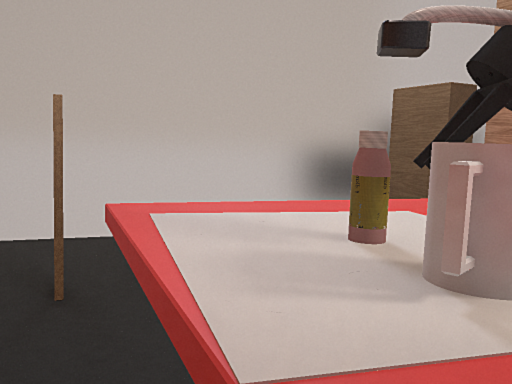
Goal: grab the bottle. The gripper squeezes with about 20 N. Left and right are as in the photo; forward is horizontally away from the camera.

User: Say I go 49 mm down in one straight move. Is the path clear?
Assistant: Yes.
